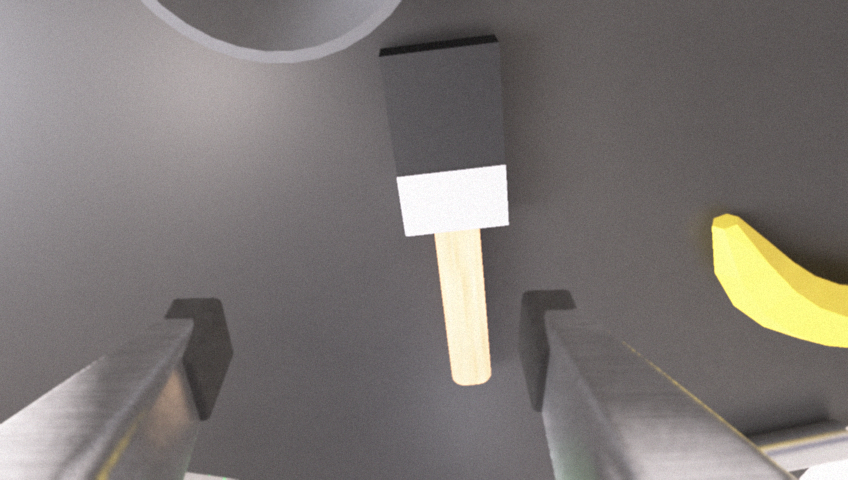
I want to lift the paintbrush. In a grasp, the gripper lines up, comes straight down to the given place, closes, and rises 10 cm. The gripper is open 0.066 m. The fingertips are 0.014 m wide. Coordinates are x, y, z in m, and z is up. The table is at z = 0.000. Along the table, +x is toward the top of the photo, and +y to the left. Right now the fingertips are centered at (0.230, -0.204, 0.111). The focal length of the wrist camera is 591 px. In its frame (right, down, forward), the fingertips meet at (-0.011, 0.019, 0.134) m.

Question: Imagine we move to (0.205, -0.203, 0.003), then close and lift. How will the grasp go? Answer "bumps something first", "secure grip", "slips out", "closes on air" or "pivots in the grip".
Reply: bumps something first
